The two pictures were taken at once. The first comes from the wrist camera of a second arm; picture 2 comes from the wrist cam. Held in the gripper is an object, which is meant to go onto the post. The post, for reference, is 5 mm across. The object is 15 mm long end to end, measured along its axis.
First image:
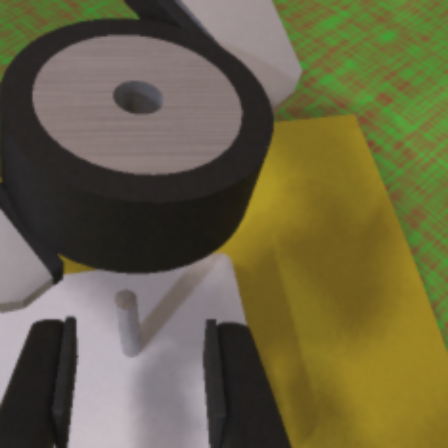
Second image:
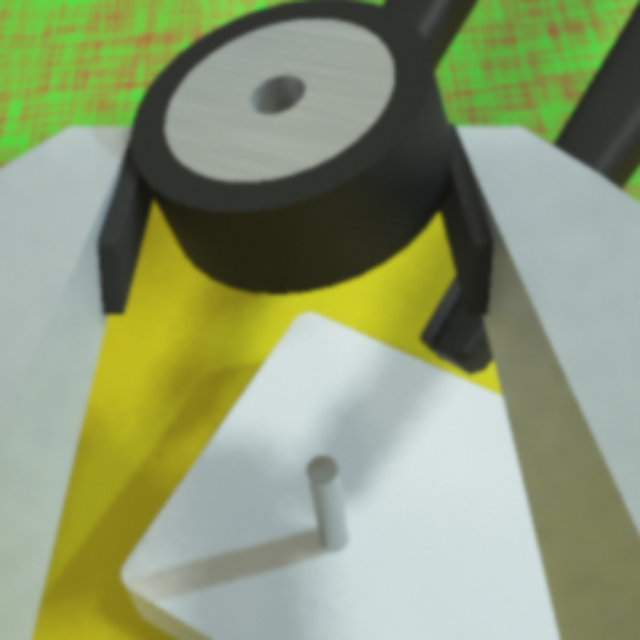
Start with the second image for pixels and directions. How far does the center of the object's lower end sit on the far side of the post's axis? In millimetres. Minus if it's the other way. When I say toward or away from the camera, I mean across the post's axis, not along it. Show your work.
The second image: bottom at (311, 182), post at (322, 469)
The first image: bottom at (125, 174), post at (125, 299)
Let g be the gap along the axis, d the offset away from the second image's camera, and s the offset to the right in the second image
s ≈ 5.1 mm
In the second image it looks 34.5 mm out along the axis: 0.47 g + 0.88 d - 0.03 s = 34.5
In the first image it looks 18.3 mm out along the axis: 0.5 g - 0.67 d - 0.55 s = 18.3
Solving: g = 55.4 mm, d = 9.8 mm
=> 9.8
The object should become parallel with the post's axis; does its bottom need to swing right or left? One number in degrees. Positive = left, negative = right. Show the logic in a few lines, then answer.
Bottom at (311, 182)
10 mm back along its center line: (289, 126)
If it were straight, that would be at (304, 127)
The difference has a component of 13.6 px left
At about 8.25 px/mm, that's 13.6 / 8.25 = 1.6 mm
Its back end leans asin(1.6 / 10) = 9° that way, so its bottom points right
=> 9
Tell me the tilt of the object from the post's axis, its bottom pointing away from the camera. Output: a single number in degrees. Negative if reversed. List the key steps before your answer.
Bottom at (311, 182)
10 mm back along its center line: (289, 126)
If it were straight, that would be at (304, 127)
The difference has a component of 4.7 px farther from the camera
At about 5.83 px/mm, that's 4.7 / 5.83 = 0.8 mm
Its back end leans asin(0.8 / 10) = 5° that way, so its bottom points closer to the camera
=> -5
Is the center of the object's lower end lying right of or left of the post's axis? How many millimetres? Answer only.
Right, 5.1 mm
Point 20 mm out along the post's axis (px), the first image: (119, 248)
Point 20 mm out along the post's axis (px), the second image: (309, 402)
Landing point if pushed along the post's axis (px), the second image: (344, 408)
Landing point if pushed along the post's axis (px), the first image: (142, 342)
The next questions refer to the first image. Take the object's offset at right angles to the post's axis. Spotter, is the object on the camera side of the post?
Yes
